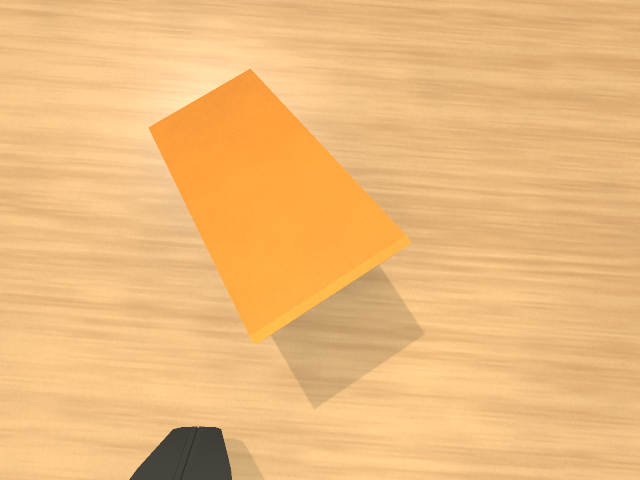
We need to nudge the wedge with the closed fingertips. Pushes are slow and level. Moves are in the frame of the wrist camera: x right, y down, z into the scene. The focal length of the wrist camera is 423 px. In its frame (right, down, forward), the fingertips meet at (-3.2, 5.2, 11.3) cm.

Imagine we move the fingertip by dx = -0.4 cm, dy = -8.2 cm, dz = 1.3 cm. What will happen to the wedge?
It slides, and turns clockwise by about 15° (seen from above).
